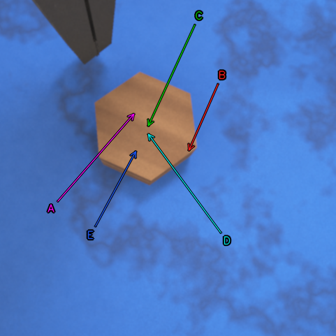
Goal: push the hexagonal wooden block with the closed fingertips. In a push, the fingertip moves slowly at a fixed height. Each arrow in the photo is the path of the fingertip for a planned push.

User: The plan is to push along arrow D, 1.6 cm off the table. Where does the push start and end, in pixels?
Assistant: From (220, 232) to (148, 134)

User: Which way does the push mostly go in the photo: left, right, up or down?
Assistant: up

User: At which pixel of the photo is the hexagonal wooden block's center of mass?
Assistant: (144, 130)

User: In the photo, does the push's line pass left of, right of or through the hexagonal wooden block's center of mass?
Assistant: Through it

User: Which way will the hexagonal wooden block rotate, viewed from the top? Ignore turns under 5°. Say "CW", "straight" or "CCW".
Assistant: straight
